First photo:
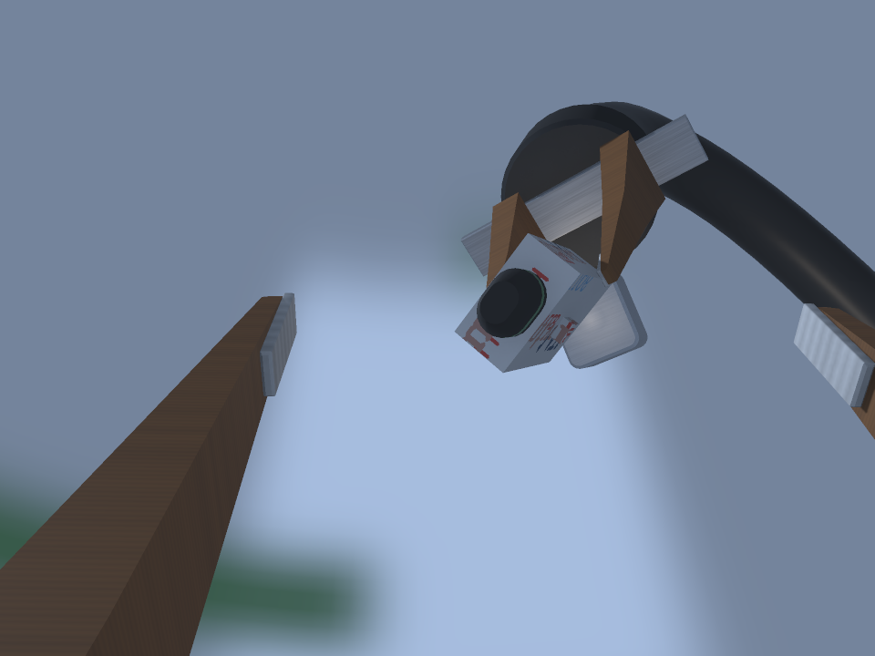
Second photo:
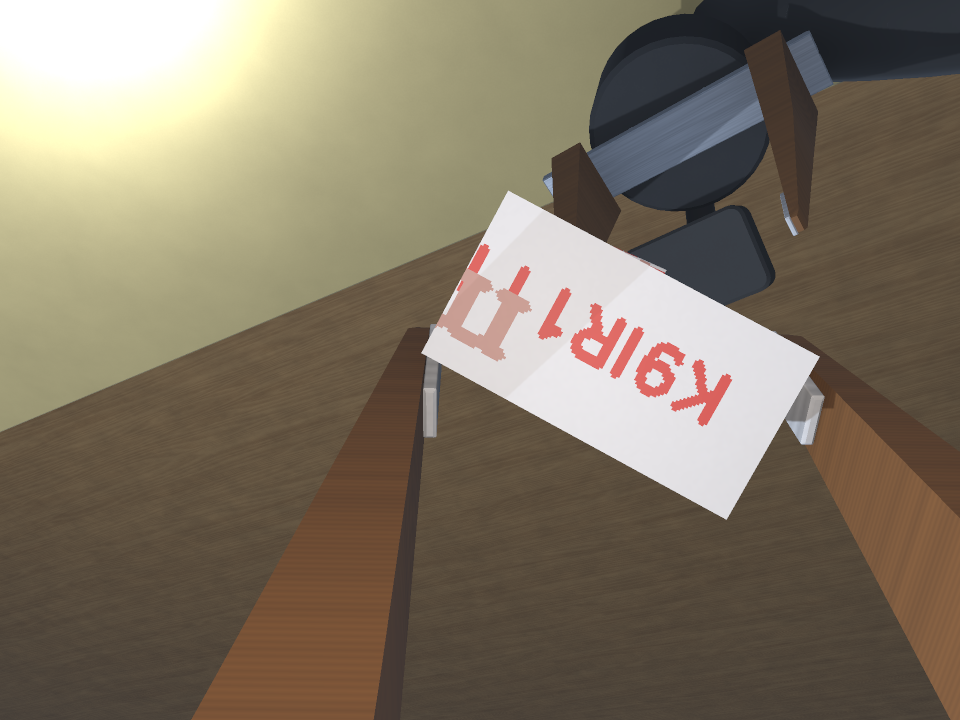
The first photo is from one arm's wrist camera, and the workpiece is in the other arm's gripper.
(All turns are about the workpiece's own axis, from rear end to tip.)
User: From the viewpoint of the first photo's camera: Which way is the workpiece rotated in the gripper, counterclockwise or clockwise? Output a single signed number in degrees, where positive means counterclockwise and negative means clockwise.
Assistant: 27.3
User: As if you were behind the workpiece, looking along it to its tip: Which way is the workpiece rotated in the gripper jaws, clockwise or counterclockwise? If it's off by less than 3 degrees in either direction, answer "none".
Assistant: Clockwise
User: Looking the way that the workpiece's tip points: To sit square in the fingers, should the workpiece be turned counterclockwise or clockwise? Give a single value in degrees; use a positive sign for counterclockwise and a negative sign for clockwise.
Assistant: 27.3
